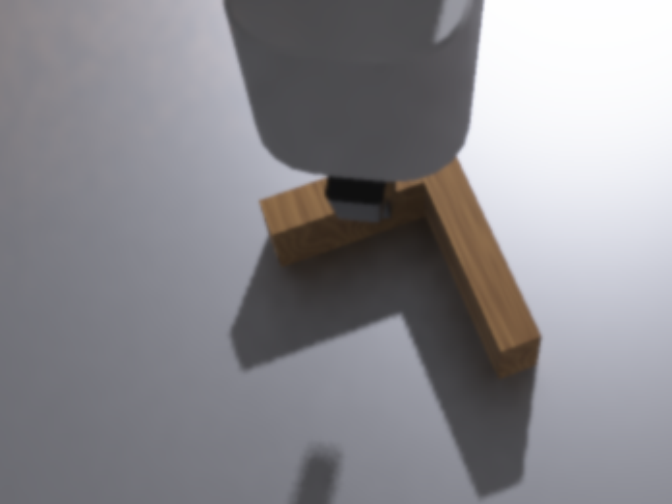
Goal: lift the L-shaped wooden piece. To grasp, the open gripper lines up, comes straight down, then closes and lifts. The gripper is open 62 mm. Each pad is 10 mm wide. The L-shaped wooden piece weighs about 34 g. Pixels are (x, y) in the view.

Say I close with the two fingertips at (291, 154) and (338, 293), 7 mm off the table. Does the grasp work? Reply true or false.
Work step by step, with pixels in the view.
Way in: clear.
The fingers overlap it by 19 mm from their tips.
Width at the pads: 14 mm
Once gripped, the pads press on it head-on.
Weight: about 34 g
Center of mass: (420, 236), 40 mm horizontally from the middle of where it's gripped
The pads can hold that.
Answer: true
